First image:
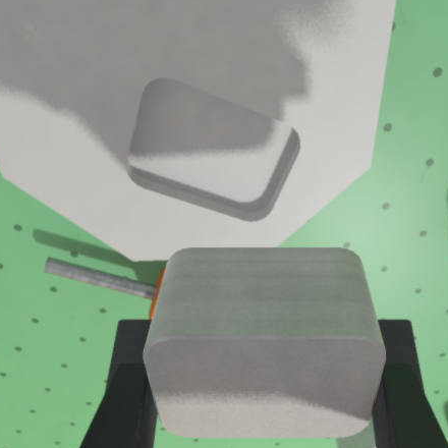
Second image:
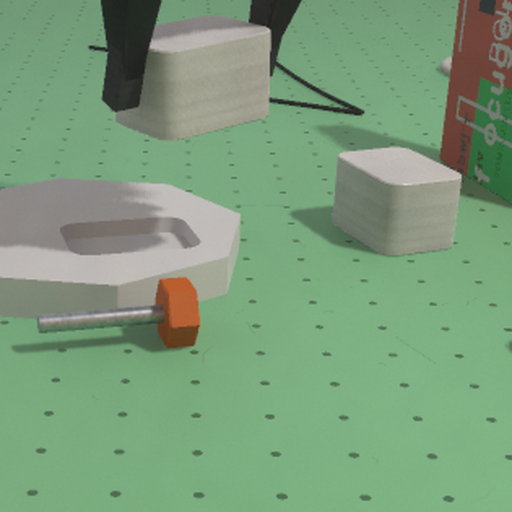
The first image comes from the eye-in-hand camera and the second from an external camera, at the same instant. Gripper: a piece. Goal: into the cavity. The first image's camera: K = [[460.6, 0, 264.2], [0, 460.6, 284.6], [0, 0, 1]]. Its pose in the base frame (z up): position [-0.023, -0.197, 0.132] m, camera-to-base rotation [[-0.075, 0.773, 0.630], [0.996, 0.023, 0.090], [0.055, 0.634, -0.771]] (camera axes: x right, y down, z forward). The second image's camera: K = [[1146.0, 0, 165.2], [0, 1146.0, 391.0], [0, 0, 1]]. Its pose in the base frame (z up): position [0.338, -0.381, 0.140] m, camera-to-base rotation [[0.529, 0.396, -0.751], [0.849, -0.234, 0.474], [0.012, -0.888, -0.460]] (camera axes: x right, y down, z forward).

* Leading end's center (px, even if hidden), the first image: (264, 300)
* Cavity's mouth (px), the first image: (212, 157)
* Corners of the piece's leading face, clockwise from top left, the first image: (165, 248), (363, 247), (347, 344), (182, 344)
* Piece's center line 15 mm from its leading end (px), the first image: (264, 349)
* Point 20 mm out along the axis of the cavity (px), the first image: (210, 192)
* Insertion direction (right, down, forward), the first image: [-0.06, -0.63, 0.77]
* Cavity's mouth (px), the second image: (129, 235)
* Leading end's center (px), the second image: (192, 118)
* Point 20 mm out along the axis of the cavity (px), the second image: (129, 175)
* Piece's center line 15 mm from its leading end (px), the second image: (191, 69)
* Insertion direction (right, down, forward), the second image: [-0.01, 0.89, 0.46]
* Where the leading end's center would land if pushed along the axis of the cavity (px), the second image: (189, 242)
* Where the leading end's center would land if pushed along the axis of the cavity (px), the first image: (257, 210)
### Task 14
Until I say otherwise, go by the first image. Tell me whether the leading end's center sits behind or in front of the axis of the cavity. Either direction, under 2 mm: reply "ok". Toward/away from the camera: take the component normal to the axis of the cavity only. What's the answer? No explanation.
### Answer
Behind
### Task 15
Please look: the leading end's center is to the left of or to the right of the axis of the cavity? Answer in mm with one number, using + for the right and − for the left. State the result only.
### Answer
+12.3
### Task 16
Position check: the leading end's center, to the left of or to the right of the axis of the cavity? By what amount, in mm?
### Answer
12.3 mm right
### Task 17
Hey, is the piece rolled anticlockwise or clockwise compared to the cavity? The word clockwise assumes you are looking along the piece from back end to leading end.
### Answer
Anticlockwise
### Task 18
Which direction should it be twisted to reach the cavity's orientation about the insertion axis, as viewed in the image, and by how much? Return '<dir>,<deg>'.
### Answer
clockwise,22.5
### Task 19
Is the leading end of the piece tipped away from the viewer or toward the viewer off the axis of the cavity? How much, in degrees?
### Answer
0.8° toward
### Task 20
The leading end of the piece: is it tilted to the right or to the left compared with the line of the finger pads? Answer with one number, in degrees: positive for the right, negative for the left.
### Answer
+0.1
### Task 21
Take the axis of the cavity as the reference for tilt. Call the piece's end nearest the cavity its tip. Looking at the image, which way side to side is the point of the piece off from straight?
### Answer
Right
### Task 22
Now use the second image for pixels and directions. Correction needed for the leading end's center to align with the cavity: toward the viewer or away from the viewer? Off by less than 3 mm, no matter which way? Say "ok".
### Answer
Away
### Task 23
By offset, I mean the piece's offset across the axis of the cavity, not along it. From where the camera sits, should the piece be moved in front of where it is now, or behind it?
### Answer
behind
